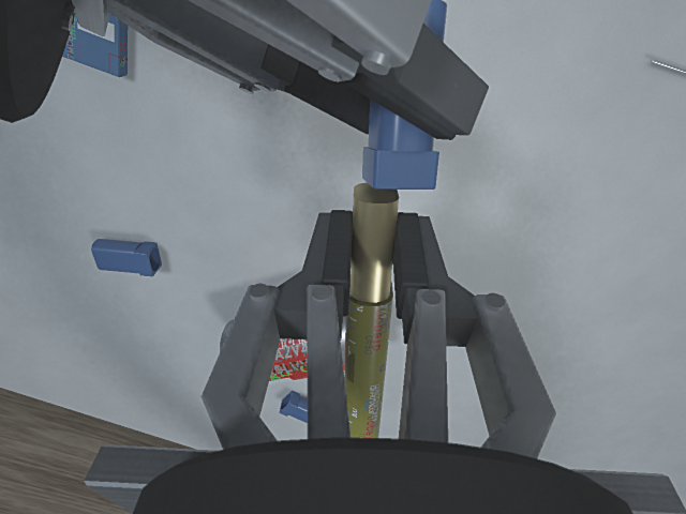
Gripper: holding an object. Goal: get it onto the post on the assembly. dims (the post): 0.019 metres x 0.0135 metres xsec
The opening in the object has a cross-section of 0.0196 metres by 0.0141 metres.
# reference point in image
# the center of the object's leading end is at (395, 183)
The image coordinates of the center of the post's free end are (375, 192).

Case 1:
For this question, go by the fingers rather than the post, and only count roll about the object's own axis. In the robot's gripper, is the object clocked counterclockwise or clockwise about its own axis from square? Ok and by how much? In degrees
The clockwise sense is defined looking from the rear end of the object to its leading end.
clockwise, 25°
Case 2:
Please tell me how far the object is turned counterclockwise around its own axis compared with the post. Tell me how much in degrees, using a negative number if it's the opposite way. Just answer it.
+8
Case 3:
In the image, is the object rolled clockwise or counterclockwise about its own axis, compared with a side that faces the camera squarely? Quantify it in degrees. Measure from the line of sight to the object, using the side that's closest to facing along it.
counterclockwise, 14°
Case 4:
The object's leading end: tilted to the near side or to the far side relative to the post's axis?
near side
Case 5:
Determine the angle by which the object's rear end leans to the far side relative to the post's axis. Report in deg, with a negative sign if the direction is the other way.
+10
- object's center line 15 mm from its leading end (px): (399, 130)
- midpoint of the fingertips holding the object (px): (412, 111)
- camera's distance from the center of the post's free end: 11.3 cm
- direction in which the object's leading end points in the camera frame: [-0.03, 0.94, 0.34]
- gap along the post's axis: 3 mm
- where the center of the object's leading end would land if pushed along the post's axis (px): (395, 192)
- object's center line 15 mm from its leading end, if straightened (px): (400, 131)
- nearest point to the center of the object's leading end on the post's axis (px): (376, 183)
